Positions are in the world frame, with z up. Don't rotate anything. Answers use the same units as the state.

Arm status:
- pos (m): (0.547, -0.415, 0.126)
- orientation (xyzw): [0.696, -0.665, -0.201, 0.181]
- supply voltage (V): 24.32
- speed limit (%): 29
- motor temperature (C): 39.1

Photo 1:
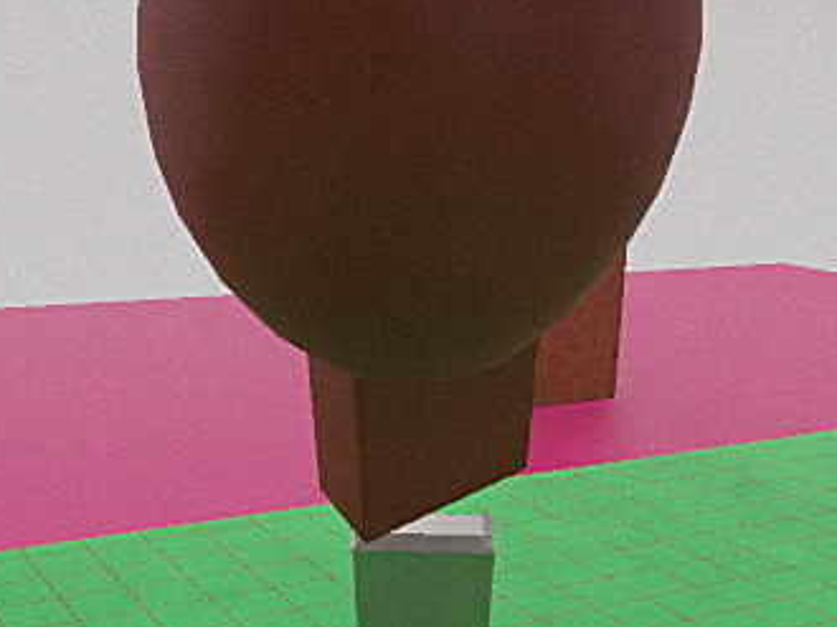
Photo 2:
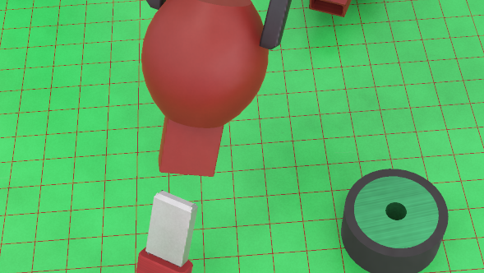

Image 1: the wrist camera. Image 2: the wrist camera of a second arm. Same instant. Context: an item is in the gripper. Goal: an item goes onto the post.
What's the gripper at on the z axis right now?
0.126
